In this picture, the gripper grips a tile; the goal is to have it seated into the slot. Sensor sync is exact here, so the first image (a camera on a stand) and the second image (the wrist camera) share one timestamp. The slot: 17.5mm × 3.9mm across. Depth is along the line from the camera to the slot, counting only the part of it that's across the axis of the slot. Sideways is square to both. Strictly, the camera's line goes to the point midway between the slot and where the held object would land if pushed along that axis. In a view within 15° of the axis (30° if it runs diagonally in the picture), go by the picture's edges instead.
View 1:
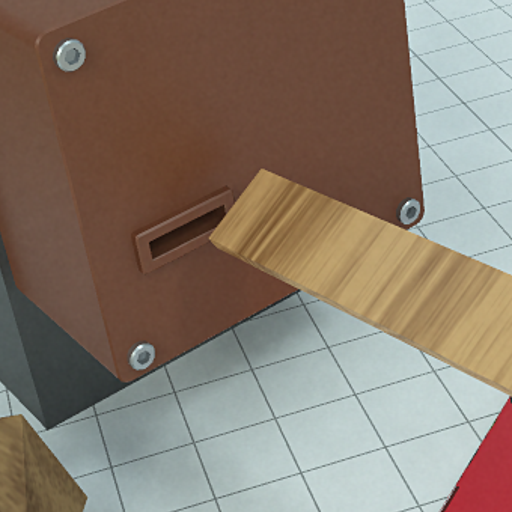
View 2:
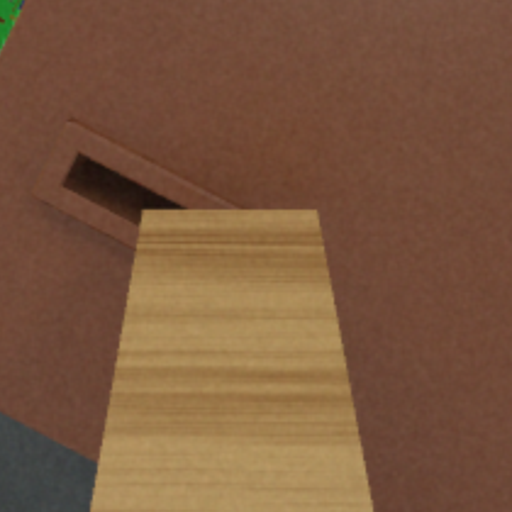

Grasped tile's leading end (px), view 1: (238, 207)
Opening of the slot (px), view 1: (189, 232)
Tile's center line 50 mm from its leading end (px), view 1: (440, 301)
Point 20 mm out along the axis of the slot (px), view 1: (249, 273)
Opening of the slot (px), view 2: (145, 209)
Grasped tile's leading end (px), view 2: (230, 225)
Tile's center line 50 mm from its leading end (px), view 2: (231, 424)
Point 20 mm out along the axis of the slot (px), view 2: (113, 257)
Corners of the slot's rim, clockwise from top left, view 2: (77, 153), (230, 232), (213, 265), (61, 186)
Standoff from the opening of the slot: 5.9 mm
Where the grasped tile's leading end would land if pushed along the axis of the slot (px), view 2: (235, 212)
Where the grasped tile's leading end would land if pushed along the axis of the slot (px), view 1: (221, 196)
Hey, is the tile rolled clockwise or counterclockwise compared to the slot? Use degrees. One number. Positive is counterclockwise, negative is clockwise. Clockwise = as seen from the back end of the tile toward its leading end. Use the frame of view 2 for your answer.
27
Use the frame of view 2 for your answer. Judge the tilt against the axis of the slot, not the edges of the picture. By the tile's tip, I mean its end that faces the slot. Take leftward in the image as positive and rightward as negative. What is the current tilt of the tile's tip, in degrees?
6°
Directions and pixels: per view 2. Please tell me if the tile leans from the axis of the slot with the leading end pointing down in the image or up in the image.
Up
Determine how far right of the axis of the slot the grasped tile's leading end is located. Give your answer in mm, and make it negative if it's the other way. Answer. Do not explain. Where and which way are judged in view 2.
9.2
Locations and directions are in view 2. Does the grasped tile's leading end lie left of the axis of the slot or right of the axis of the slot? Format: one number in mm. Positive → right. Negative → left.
9.2
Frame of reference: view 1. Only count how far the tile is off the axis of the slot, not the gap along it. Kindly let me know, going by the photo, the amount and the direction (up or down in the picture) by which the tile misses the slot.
Up, 9.0 mm
